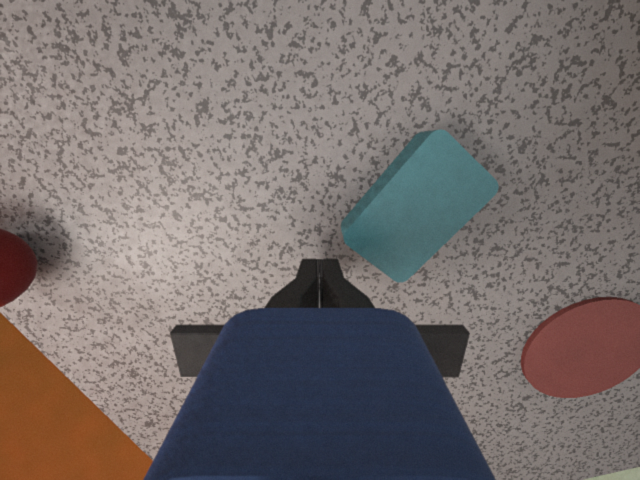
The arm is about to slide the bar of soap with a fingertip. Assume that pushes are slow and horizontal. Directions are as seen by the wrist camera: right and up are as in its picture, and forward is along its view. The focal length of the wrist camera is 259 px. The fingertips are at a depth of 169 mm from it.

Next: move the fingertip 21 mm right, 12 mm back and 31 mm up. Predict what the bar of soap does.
It slides, and turns clockwise by about 15° (seen from above).

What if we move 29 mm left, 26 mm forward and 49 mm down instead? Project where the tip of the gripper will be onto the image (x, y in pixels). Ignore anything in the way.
[281, 334]

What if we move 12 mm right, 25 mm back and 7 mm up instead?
[340, 266]

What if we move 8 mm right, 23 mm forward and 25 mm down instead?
[330, 302]

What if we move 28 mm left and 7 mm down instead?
[276, 283]

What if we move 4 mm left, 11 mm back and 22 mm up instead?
[313, 240]

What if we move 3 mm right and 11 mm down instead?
[324, 290]
